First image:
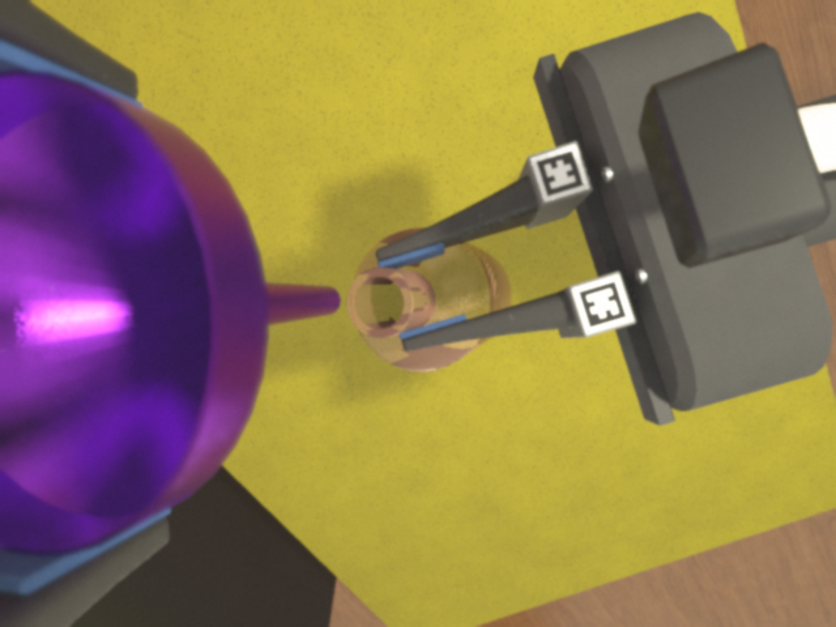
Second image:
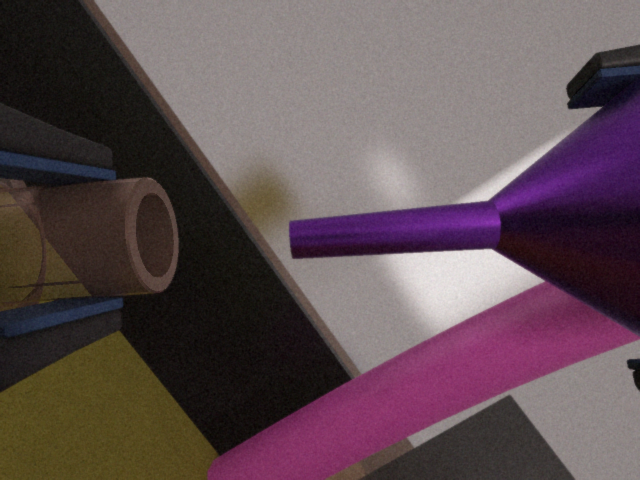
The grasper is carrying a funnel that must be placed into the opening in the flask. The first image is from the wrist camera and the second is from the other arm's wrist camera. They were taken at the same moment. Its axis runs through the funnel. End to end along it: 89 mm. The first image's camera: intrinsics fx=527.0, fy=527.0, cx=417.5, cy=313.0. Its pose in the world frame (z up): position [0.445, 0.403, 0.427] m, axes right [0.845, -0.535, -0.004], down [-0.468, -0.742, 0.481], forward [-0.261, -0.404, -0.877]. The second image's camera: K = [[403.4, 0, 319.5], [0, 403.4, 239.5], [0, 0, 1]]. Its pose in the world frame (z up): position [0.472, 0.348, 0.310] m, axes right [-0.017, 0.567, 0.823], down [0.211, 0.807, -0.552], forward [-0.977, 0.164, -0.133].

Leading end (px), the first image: (327, 300)
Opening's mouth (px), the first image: (379, 303)
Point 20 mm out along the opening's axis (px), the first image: (355, 304)
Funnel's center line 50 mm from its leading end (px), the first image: (213, 306)
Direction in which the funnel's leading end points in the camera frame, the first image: [0.28, -0.05, 0.96]
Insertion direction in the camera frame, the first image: [0.27, -0.05, 0.96]
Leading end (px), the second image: (291, 239)
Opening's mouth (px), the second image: (156, 235)
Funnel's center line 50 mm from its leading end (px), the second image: (524, 222)
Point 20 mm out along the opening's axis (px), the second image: (252, 227)
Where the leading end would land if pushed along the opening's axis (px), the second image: (168, 249)
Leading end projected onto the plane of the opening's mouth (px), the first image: (362, 298)
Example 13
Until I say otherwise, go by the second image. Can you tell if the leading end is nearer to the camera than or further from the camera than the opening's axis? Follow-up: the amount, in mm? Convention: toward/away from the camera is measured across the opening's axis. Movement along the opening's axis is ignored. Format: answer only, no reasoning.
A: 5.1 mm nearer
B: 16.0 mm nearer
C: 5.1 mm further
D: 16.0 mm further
C
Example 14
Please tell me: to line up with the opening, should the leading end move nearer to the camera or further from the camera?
Nearer
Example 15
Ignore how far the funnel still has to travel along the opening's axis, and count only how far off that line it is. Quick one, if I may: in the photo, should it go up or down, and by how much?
Up, 3.1 mm
